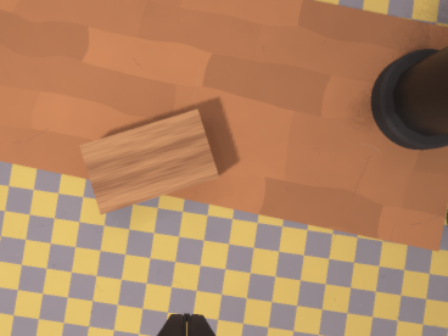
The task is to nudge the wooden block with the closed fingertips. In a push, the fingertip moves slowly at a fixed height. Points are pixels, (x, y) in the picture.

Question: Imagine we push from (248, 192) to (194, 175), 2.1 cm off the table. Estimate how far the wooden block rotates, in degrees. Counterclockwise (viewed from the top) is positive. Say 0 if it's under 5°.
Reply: 12
